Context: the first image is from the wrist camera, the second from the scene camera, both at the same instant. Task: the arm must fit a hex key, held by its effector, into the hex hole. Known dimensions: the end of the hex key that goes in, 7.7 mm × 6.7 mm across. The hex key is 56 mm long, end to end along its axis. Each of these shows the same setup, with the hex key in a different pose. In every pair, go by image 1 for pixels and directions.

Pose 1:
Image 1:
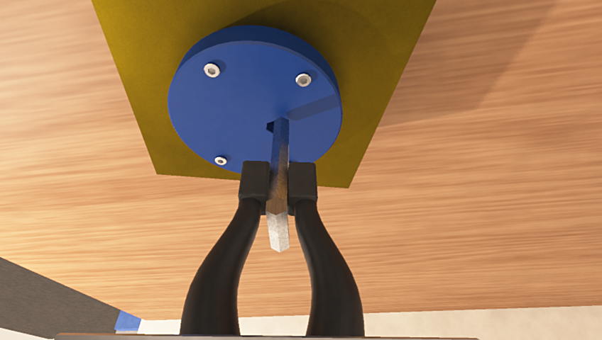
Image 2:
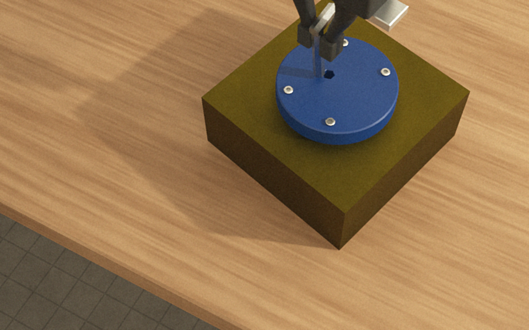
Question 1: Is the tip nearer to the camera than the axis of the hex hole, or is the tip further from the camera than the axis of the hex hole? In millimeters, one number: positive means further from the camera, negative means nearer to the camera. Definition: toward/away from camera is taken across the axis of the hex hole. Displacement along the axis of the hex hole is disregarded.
-5.8
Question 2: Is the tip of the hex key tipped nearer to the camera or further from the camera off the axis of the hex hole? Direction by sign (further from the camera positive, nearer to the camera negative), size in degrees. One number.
7
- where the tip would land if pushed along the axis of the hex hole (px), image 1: [282, 118]

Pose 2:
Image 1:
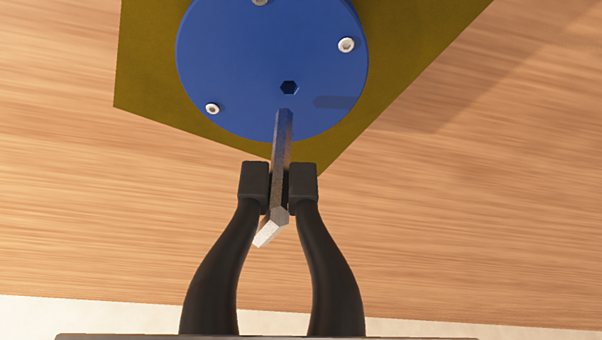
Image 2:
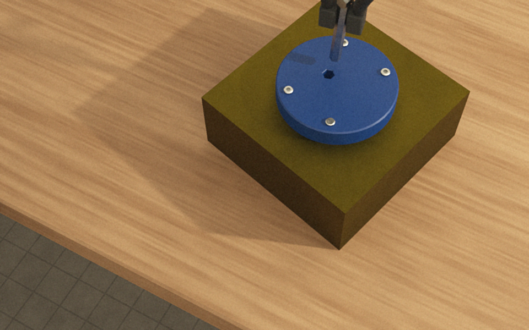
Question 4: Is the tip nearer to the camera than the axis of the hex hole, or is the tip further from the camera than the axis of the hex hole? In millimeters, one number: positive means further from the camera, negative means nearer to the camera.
7.2
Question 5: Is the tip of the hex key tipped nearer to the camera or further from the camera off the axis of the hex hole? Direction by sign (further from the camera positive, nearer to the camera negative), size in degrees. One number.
-5
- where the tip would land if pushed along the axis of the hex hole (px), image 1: [284, 101]
